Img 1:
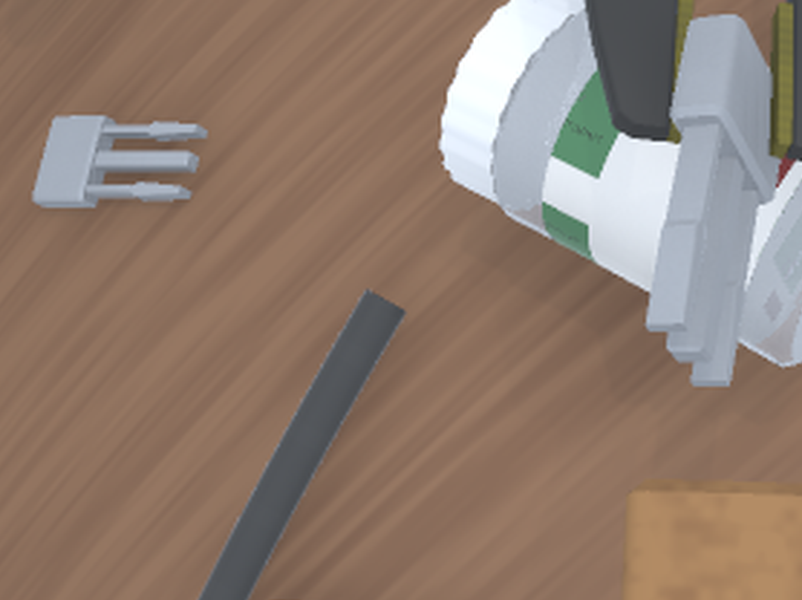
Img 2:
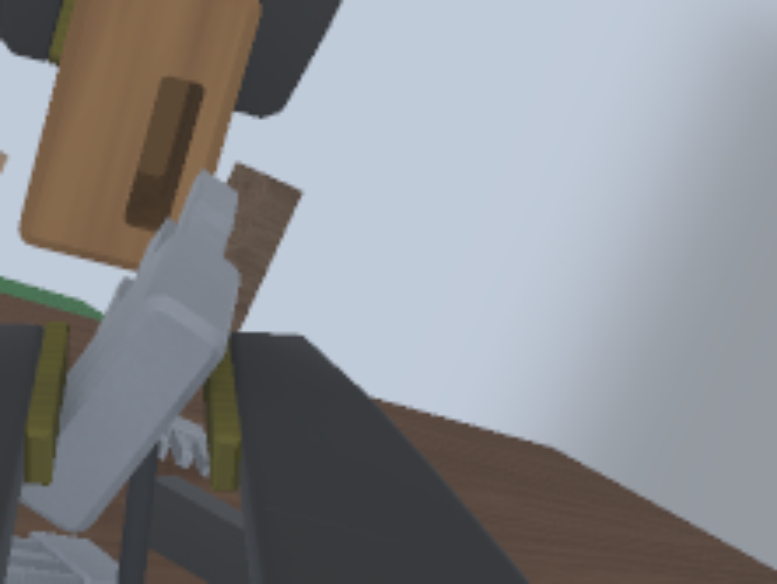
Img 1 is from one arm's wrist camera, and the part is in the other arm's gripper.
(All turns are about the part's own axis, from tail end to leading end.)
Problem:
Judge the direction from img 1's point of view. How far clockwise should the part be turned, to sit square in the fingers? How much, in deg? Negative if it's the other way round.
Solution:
32
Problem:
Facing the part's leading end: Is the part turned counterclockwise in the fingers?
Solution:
yes
